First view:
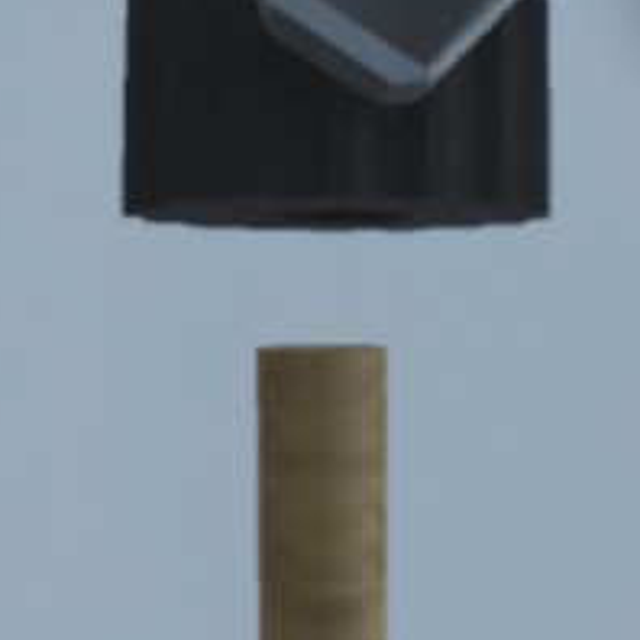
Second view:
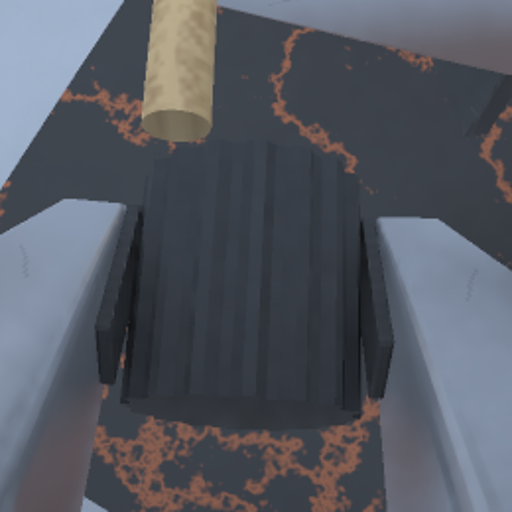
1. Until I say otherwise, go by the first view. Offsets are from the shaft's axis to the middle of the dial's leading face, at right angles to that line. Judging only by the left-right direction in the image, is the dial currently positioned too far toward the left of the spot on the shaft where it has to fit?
No
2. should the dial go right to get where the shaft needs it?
no
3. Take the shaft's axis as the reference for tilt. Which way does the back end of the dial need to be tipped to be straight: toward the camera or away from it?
The back end needs to be tipped toward the camera.
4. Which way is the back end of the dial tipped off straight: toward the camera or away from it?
The back end is tipped away from the camera.
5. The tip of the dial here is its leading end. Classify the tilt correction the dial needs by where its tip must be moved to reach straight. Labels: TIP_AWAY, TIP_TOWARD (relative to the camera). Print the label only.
TIP_AWAY
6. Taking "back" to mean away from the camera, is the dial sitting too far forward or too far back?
too far forward
